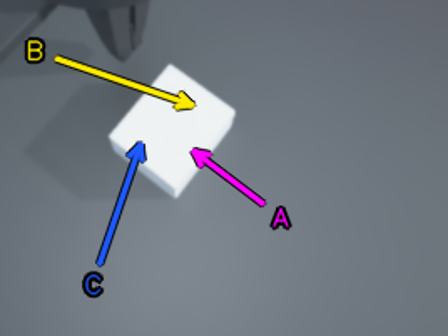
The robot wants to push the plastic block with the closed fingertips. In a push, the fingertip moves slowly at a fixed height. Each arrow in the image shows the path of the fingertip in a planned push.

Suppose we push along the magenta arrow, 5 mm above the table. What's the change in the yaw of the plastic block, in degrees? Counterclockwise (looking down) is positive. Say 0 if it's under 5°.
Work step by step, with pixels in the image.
The push goes from (262, 203) to (194, 151).
In the image, it goes mostly left.
The center of mass is at (172, 131).
The push's line passes through the center of mass.
Pushing left, through the center of mass, slides it with almost no turn.
Answer: 0
